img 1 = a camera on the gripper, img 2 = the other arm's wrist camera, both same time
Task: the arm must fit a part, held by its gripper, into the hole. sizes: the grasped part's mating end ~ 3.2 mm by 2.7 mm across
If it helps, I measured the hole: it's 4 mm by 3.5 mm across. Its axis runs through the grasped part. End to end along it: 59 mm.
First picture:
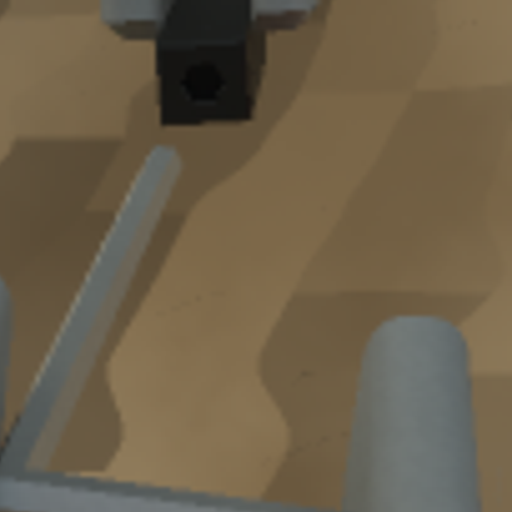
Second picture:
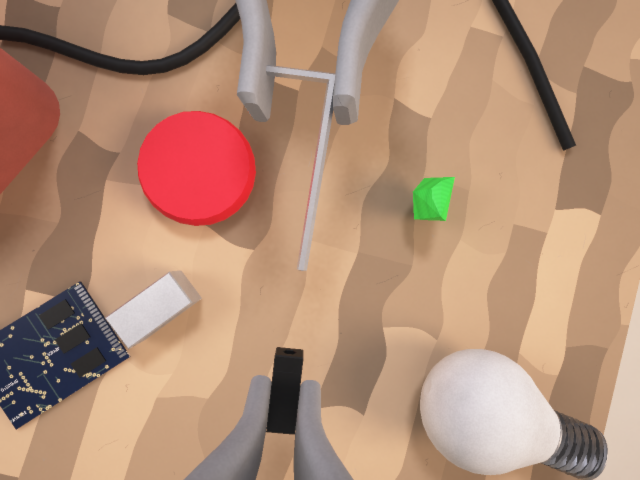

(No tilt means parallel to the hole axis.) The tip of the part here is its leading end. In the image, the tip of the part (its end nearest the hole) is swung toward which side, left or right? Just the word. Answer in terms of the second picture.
left
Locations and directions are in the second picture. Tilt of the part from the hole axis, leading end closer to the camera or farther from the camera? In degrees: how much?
1 degree closer
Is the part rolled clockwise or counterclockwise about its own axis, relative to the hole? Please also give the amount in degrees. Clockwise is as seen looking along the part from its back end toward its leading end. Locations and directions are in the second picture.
Unclear from this view: probably between 37 degrees clockwise and 1 degree clockwise. I'd look again from closer, or from another side.
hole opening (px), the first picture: [202, 83]
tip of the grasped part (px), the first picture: [164, 162]
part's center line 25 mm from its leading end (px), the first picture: [109, 277]
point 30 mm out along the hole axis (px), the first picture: [168, 186]
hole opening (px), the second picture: [289, 351]
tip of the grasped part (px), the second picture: [301, 270]
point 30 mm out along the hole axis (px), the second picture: [300, 255]
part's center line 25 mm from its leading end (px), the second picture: [315, 187]
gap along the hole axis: 26 mm
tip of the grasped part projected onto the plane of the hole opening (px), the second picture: [292, 352]
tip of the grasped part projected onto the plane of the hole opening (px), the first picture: [193, 77]
